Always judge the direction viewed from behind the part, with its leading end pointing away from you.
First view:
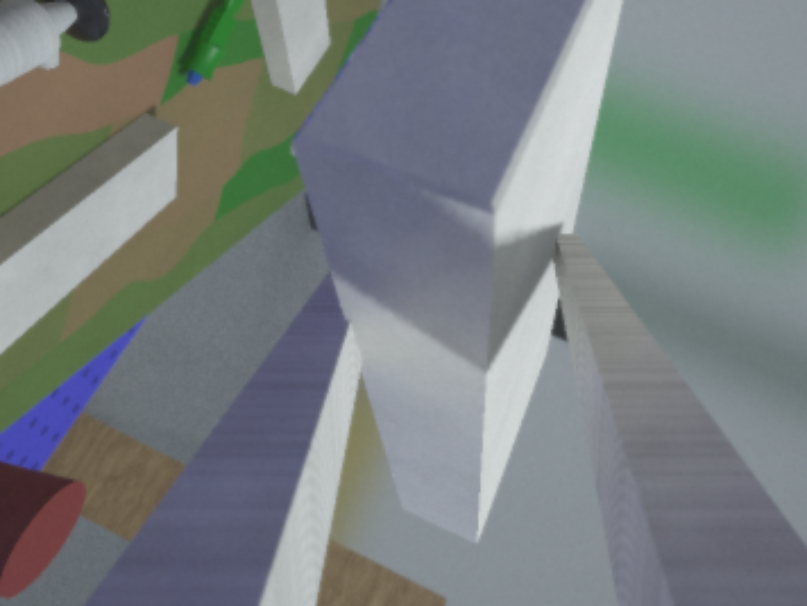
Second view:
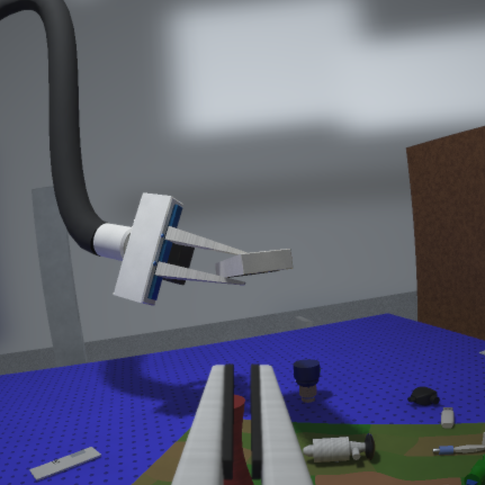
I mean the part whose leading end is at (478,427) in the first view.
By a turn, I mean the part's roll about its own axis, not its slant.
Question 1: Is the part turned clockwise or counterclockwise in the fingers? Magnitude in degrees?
22.8 deg clockwise
